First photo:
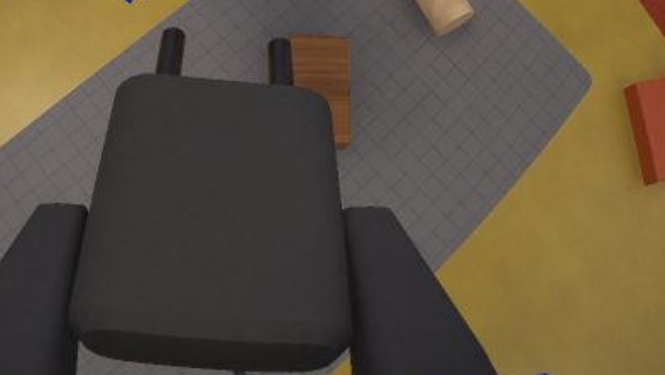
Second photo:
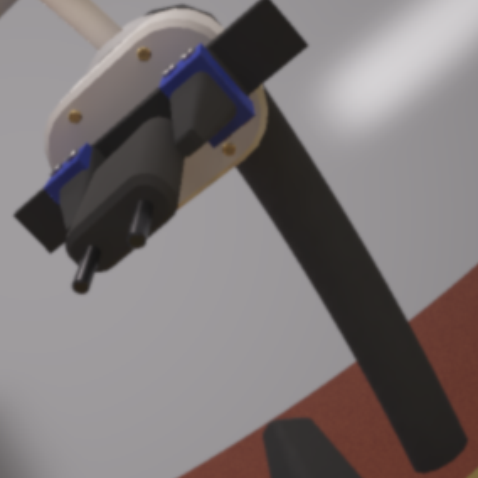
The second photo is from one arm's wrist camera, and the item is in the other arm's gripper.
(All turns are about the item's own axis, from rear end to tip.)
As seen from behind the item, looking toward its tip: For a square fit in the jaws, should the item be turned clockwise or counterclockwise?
Counterclockwise
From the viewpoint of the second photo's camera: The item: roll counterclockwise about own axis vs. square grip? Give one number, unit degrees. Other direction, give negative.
+4
